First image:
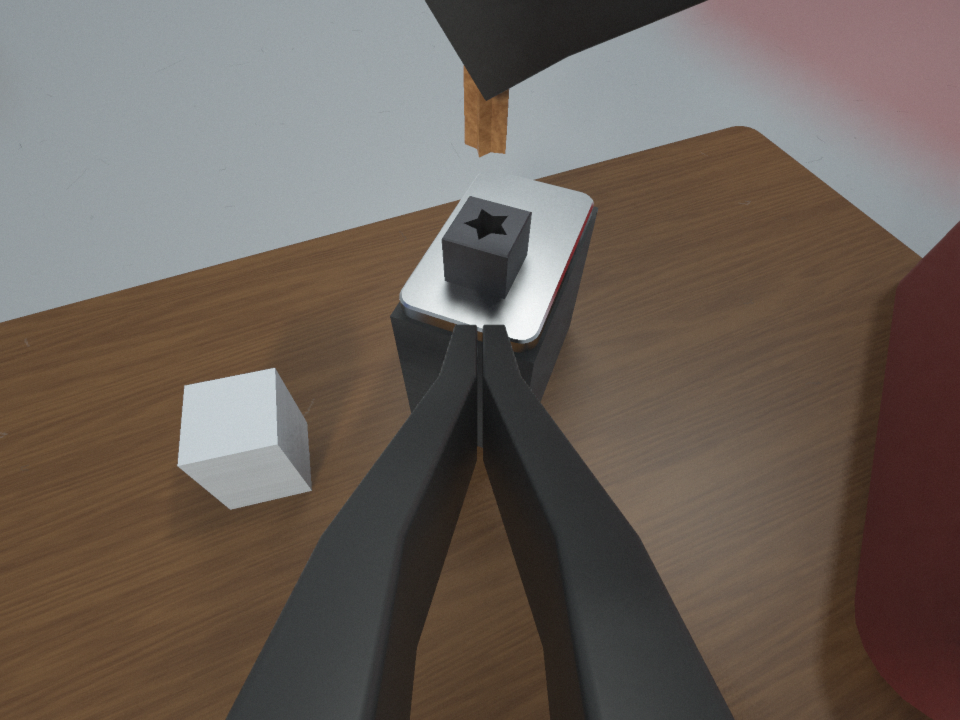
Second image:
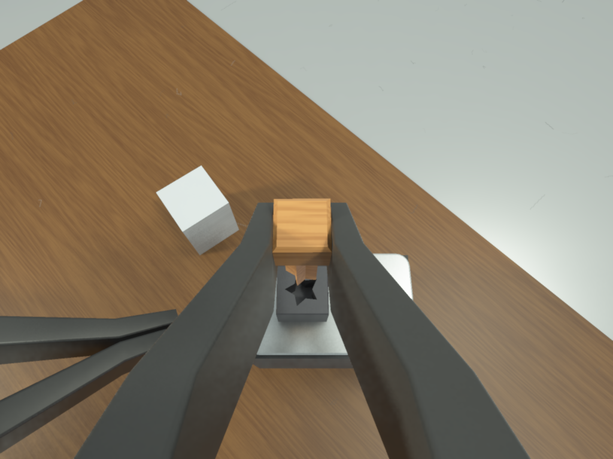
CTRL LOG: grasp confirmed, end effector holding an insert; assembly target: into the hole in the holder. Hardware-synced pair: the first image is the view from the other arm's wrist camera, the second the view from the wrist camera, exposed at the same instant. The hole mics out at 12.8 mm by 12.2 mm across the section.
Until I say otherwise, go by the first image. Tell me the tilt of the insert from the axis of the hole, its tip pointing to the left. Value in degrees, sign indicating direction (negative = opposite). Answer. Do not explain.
0.1
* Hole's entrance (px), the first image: (487, 224)
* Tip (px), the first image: (487, 145)
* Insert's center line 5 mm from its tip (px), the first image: (488, 125)
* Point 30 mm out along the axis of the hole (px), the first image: (490, 119)
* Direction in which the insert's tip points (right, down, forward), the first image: [-0.01, 0.56, 0.83]
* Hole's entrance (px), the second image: (302, 289)
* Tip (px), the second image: (302, 270)
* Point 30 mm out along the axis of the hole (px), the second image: (302, 266)
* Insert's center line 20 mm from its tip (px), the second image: (302, 250)
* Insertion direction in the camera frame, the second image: [0.00, 0.37, 0.93]
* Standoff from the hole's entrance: 2.3 cm
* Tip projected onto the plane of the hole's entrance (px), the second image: (302, 287)
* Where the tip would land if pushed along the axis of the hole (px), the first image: (486, 223)
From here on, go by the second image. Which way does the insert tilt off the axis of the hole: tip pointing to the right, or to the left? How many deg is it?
Right, 0.2 degrees
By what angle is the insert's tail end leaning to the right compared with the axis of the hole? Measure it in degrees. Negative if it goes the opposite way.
-0.2
